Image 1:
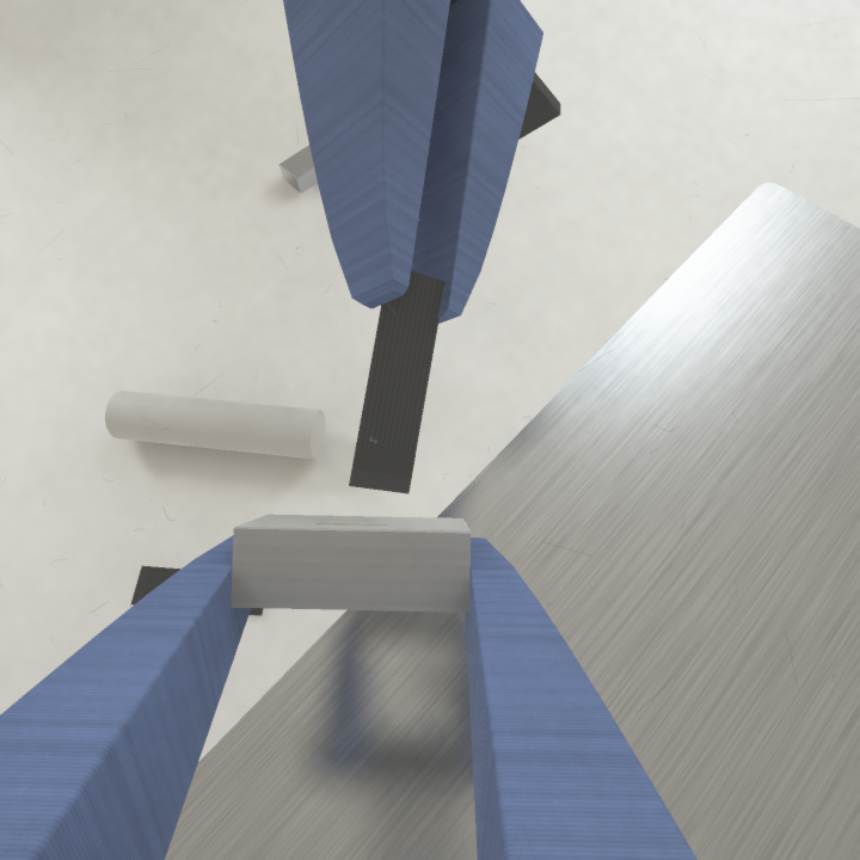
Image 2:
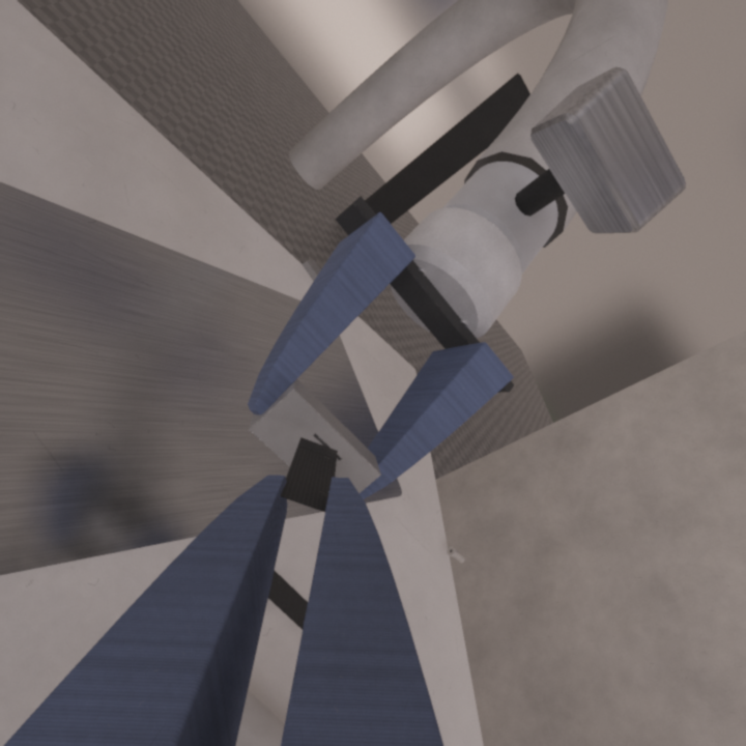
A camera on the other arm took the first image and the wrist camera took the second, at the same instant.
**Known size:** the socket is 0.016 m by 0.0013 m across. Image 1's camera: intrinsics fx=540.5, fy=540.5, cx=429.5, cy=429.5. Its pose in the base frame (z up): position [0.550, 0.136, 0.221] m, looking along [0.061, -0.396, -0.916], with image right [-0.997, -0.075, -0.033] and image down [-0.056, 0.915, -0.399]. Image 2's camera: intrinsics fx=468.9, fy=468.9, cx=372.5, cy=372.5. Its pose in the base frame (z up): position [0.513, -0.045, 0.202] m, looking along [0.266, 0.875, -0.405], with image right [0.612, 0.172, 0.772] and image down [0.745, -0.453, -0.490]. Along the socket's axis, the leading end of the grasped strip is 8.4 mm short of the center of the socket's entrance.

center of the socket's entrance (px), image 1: (352, 524)
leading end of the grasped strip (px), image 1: (379, 490)
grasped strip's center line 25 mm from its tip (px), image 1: (397, 386)
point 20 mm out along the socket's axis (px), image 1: (354, 440)
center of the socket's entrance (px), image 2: (327, 447)
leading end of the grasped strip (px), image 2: (319, 444)
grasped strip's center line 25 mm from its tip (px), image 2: (313, 468)
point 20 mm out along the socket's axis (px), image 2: (330, 470)
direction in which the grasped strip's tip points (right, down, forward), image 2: [-0.04, -0.17, 0.99]
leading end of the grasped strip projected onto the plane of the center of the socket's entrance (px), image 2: (318, 436)
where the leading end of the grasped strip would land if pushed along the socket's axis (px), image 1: (378, 525)
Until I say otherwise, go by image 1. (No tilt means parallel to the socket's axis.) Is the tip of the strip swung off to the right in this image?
No.
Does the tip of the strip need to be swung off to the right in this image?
Yes.
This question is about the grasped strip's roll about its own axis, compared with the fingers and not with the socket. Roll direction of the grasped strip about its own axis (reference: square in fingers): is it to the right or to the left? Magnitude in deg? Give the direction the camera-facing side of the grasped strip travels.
19.6° left
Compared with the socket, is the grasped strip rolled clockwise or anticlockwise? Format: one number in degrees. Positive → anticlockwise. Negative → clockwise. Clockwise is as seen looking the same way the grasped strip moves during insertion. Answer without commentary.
26.6
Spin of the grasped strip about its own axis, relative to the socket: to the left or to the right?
right
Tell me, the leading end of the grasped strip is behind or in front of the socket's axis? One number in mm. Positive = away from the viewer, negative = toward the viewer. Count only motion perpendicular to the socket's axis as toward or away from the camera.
-1.6
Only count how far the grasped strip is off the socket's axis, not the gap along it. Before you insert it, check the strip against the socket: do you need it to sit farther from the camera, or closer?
Farther
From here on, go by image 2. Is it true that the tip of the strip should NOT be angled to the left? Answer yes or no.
no
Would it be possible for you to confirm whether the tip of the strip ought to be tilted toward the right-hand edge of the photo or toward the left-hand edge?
It ought to be tilted toward the left-hand edge.
